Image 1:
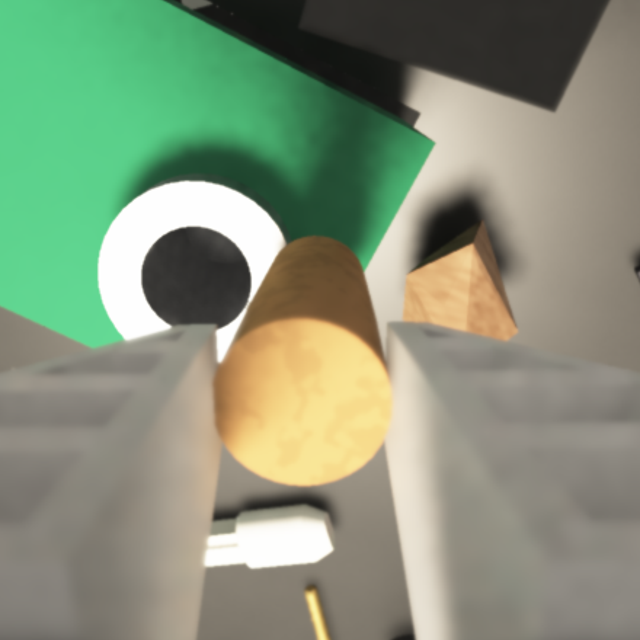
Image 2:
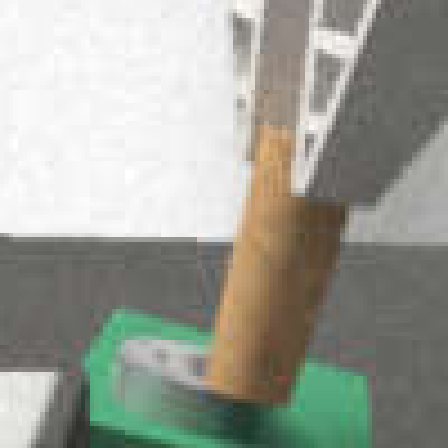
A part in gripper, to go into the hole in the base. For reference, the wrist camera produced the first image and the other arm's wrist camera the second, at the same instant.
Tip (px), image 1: (315, 284)
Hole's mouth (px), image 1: (196, 281)
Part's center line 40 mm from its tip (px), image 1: (302, 388)
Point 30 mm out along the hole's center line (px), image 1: (160, 350)
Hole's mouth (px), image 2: (203, 367)
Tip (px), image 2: (246, 392)
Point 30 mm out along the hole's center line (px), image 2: (247, 208)
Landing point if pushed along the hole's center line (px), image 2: (244, 401)
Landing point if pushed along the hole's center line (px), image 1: (315, 281)
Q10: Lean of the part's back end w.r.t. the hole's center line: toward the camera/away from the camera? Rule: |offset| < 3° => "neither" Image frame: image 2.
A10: neither
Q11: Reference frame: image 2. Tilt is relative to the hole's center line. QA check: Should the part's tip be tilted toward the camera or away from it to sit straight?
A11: The tip should be tilted 2° away from the camera.
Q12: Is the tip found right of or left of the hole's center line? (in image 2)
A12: Right
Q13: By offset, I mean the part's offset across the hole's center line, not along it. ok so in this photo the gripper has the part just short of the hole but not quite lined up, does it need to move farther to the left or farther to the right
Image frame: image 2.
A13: farther to the left
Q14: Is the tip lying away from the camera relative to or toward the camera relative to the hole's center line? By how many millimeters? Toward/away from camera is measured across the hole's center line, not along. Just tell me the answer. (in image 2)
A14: Toward, 16.9 mm
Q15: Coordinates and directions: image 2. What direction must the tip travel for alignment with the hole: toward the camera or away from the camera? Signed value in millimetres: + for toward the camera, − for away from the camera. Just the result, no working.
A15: -16.9
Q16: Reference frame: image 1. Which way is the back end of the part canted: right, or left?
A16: It's canted left.
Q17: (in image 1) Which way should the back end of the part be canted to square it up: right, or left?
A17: It should be canted right.
